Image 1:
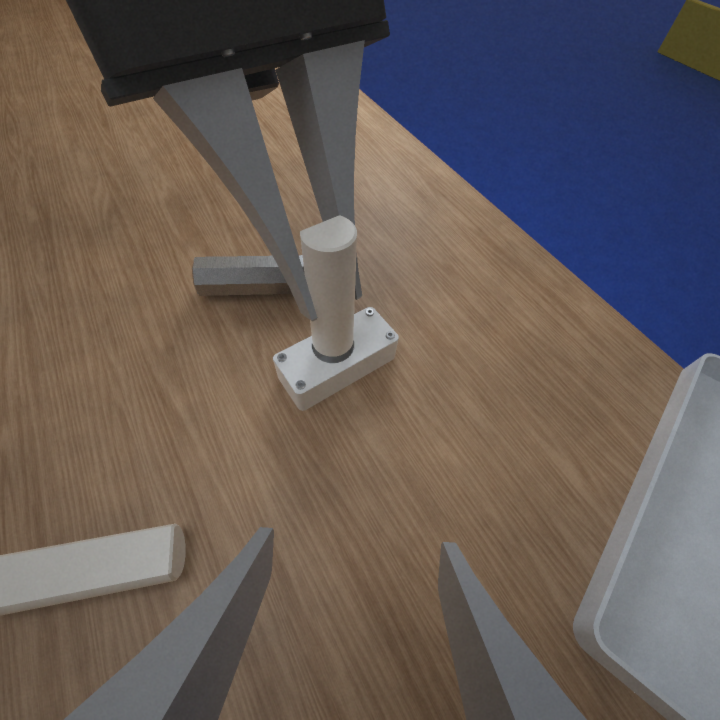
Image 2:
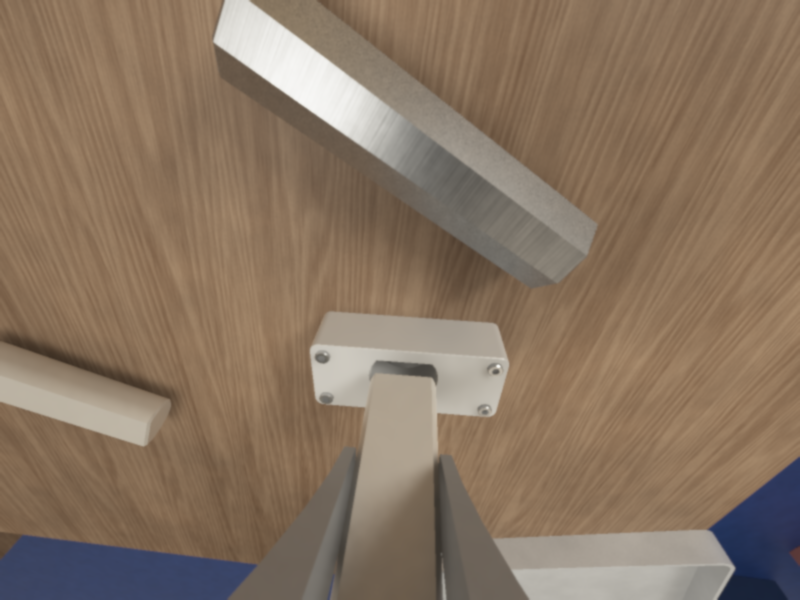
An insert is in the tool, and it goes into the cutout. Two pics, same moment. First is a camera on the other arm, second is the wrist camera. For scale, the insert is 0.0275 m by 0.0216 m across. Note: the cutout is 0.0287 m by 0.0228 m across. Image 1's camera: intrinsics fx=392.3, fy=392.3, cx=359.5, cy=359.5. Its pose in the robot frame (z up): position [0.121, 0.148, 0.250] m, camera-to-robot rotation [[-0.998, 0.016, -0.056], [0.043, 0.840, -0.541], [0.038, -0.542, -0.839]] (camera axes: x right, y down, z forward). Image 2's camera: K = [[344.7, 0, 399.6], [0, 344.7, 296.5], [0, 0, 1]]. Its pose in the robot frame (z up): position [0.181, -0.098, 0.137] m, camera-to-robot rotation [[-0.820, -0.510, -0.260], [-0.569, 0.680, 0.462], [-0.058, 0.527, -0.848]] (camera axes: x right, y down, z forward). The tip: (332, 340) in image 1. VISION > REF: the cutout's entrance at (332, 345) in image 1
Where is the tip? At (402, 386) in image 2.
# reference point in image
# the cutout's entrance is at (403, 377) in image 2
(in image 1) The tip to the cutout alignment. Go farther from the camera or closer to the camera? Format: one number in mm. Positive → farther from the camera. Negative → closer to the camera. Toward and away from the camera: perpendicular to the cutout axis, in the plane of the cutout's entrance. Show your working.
Image 1: tip at (332, 340), cutout at (332, 345)
Image 2: tip at (402, 386), cutout at (403, 377)
Let g be the gap along the axis, d the offset away from image 1's camera, and s the offset to the right in image 1
s ≈ 0.0 mm
In image 1 it looks 3.0 mm out along the axis: 0.57 g + 0.82 d = 3.0
In image 2 it looks 3.7 mm out along the axis: 0.71 g - 0.61 d + 0.36 s = 3.7
Solving: g = 5.2 mm, d = 0.0 mm
=> 0.0
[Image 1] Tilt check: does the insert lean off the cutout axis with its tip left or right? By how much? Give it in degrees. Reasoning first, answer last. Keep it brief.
Tip at (332, 340)
50 mm back along its center line: (330, 288)
If it were straight, that would be at (331, 288)
The difference has a component of 0.3 px left
At about 1.77 px/mm, that's 0.3 / 1.77 = 0.2 mm
Its tail end leans asin(0.2 / 50) = 0° that way
=> 0 deg
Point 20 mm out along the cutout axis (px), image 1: (332, 327)
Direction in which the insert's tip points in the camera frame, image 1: [-0.04, 0.54, 0.84]
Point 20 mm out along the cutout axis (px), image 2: (400, 416)
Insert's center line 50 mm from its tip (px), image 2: (393, 514)
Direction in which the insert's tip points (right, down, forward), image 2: [0.06, -0.53, 0.85]
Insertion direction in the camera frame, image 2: [0.06, -0.53, 0.85]
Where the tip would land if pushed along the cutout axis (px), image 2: (403, 377)
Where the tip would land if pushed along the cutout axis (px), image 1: (333, 344)
